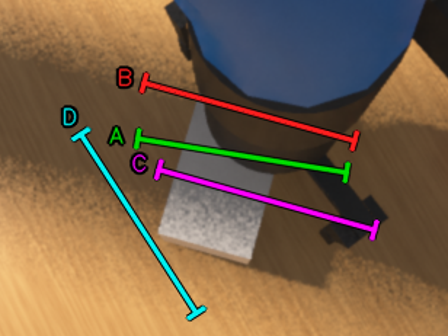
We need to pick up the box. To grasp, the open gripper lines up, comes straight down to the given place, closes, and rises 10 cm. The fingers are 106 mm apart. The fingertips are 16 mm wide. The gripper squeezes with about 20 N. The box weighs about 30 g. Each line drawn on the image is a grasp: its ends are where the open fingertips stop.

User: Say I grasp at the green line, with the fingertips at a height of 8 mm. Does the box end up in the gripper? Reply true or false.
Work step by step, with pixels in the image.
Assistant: Open fingertips: (137, 138) and (346, 172)
Way in: clear.
The fingers overlap it by 32 mm from their tips.
Width at the pads: 45 mm
Once gripped, the pads press on it about 5° from head-on.
Weight: about 30 g
Center of mass: (224, 181), 17 mm horizontally from the middle of where it's gripped
The pads can hold that.
Answer: true
